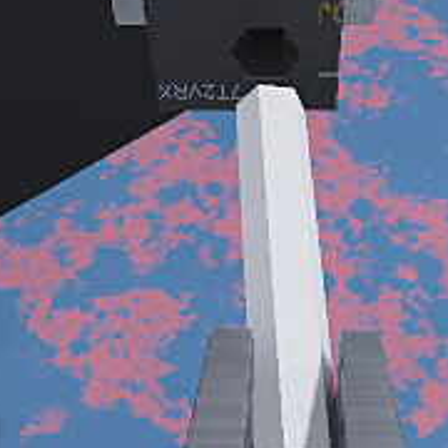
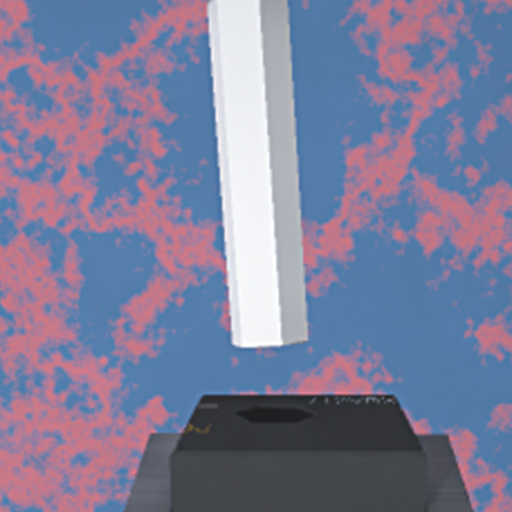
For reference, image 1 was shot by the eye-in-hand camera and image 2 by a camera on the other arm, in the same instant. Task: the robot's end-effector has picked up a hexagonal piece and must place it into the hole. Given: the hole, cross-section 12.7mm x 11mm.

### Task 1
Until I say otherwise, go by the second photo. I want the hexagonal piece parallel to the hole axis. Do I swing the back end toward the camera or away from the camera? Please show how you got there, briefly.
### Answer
Tip at (270, 343)
50 mm back along its center line: (247, 11)
If it were straight, that would be at (267, 3)
The difference has a component of 6.4 px away from the camera
At about 1.69 px/mm, that's 6.4 / 1.69 = 3.8 mm
Its back end leans asin(3.8 / 50) = 4° that way, so its tip points toward the camera
Answer: toward
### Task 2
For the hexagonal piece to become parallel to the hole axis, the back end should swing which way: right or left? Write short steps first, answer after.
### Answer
Tip at (270, 343)
50 mm back along its center line: (247, 11)
If it were straight, that would be at (267, 3)
The difference has a component of 20.5 px left
At about 6.76 px/mm, that's 20.5 / 6.76 = 3.0 mm
Its back end leans asin(3.0 / 50) = 3° that way, so its tip points right
Answer: right
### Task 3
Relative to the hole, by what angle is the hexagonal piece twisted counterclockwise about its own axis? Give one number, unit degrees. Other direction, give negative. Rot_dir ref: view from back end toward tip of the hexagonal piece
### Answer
-11
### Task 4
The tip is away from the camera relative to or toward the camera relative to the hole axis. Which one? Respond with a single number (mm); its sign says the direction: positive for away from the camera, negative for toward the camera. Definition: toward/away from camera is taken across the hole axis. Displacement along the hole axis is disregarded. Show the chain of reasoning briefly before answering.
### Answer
The second photo: tip at (270, 343), hole at (275, 413)
The first photo: tip at (270, 107), hole at (265, 54)
Let g be the gap along the axis, d the offset away from the second photo's camera, and s the offset to the right in the second photo
s ≈ -0.8 mm
In the second photo it looks 11.1 mm out along the axis: 0.97 g + 0.25 d = 11.1
In the first photo it looks 9.0 mm out along the axis: 0.62 g + 0.78 d + 0.05 s = 9.0
Solving: g = 10.6 mm, d = 3.1 mm
Answer: +3.1
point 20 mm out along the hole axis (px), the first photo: (264, 131)
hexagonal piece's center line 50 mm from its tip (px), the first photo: (290, 356)
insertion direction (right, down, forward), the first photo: [-0.01, -0.81, 0.59]
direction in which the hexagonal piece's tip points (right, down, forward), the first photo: [-0.08, -0.85, 0.53]
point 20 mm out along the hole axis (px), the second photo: (275, 286)
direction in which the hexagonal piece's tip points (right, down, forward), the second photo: [0.06, 0.99, 0.15]
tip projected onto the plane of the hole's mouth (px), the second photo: (270, 408)
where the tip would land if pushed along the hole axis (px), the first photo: (270, 68)
